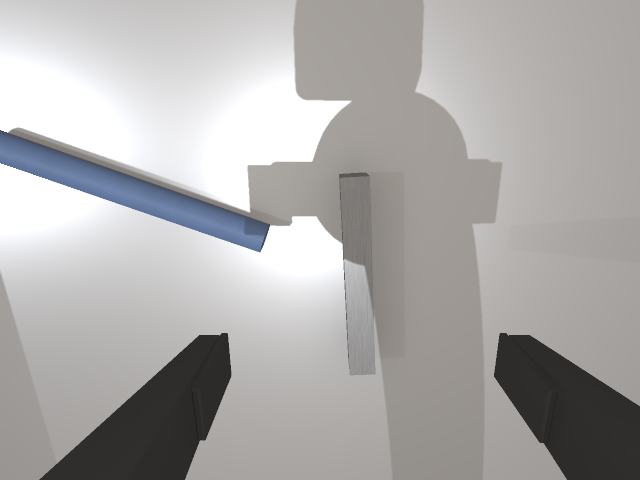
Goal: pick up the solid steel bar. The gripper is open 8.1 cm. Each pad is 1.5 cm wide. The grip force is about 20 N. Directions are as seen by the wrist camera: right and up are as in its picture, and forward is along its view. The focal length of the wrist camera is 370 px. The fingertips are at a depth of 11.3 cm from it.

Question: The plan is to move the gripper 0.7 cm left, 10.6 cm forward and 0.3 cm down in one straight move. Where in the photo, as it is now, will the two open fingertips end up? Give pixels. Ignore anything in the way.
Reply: (262, 303) and (398, 303)

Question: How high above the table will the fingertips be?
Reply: 4.3 cm

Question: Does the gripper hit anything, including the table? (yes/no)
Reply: no

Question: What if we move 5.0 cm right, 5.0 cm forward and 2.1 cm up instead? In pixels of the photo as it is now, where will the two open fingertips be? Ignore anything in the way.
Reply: (371, 272) and (556, 271)

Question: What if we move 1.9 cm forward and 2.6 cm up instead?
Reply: (242, 265) and (468, 264)

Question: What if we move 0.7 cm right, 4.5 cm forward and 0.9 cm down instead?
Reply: (272, 343) and (462, 344)
